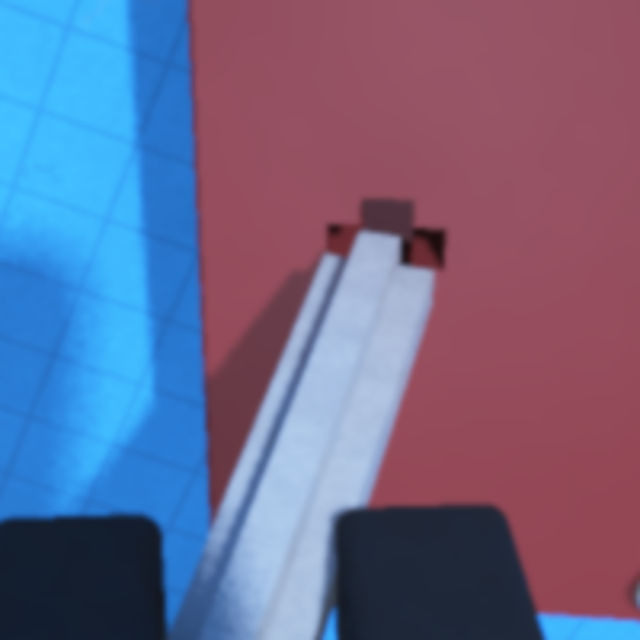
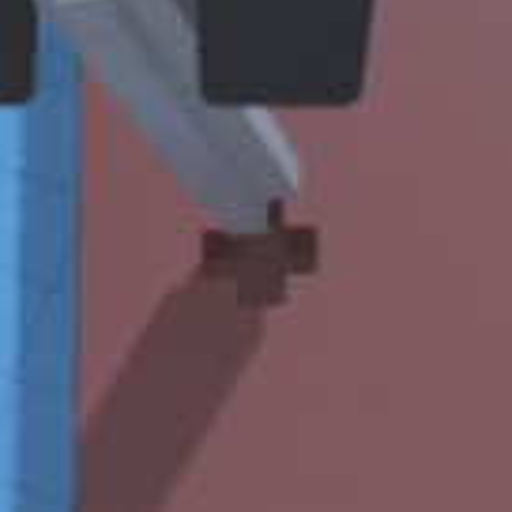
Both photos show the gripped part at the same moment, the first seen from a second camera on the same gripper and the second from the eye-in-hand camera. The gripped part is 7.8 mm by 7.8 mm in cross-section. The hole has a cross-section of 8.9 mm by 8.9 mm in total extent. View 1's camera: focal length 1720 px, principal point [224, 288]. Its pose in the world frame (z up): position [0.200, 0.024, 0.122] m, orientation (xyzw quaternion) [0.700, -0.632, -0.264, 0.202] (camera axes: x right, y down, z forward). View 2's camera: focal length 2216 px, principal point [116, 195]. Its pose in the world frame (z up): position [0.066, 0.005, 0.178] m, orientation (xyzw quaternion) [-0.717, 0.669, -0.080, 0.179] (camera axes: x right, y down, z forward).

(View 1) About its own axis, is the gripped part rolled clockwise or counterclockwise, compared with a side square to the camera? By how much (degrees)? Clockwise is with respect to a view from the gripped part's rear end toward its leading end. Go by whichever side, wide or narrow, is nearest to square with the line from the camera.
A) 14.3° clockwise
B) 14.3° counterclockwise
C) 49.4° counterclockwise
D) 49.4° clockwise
B

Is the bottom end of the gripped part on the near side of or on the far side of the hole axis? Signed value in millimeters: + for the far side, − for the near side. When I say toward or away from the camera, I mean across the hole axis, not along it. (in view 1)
-3

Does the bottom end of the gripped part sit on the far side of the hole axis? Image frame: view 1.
no
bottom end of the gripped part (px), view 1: [380, 273]
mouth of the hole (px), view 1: [385, 247]
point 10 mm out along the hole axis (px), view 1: [380, 332]
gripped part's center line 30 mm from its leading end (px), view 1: [266, 583]
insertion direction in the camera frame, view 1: [0.11, -0.62, 0.78]
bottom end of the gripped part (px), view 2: [250, 186]
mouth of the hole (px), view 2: [259, 251]
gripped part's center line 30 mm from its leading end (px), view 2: [132, 19]
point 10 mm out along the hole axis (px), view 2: [250, 204]
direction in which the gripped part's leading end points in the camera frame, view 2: [0.30, 0.34, 0.89]
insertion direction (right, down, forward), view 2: [0.12, 0.36, 0.92]
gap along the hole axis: 7 mm
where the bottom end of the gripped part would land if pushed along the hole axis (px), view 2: [256, 218]
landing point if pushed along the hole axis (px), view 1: [384, 217]
